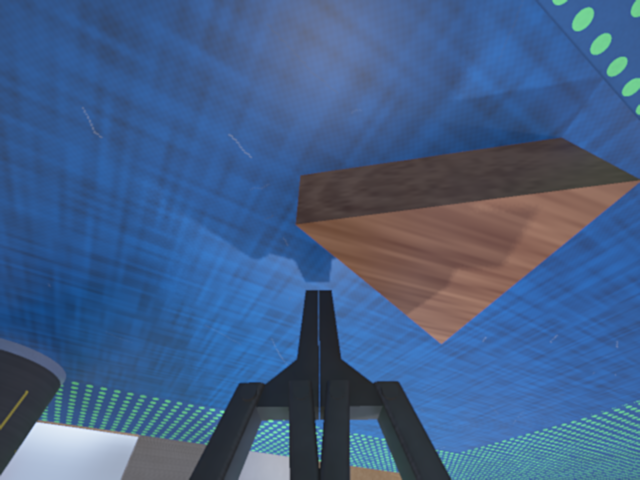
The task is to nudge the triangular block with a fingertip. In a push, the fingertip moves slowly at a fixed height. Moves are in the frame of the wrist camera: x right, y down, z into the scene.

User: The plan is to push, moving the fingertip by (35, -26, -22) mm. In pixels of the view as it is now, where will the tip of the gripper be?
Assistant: (422, 234)

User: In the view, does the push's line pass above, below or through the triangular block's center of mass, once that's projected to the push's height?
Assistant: Through it

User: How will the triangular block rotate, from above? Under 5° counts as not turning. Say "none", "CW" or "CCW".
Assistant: none

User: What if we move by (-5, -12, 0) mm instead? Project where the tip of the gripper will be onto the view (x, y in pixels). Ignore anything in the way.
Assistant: (306, 270)
